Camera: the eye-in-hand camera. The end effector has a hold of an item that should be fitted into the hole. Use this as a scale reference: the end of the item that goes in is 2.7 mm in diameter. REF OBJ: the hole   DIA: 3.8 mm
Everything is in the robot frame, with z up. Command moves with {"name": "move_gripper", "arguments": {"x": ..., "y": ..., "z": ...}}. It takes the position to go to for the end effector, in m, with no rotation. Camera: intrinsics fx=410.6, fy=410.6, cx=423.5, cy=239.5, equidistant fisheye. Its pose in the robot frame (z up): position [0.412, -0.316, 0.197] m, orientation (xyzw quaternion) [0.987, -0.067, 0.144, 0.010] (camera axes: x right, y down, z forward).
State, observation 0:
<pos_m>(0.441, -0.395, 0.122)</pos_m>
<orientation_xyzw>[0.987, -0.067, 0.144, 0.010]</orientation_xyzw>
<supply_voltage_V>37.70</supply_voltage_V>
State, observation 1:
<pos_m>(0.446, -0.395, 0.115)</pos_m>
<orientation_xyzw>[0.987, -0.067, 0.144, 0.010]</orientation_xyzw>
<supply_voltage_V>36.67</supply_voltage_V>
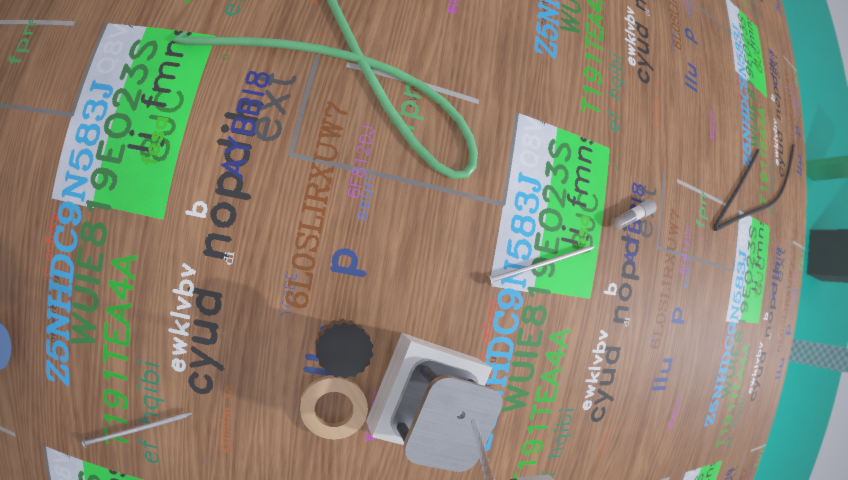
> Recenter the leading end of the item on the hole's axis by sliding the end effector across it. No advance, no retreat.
{"name": "move_gripper", "arguments": {"x": 0.444, "y": -0.397, "z": 0.115}}
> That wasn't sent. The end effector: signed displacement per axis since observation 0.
(0.005, 0.000, -0.007)
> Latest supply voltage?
36.67 V
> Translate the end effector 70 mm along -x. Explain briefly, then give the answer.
Now at (0.446, -0.395, 0.115)
Move by (-0.070, 0.000, 0.000)
x: 0.446 - 0.070 = 0.376
y: -0.395 + 0.000 = -0.395
z: 0.115 + 0.000 = 0.115
=> {"name": "move_gripper", "arguments": {"x": 0.376, "y": -0.395, "z": 0.115}}
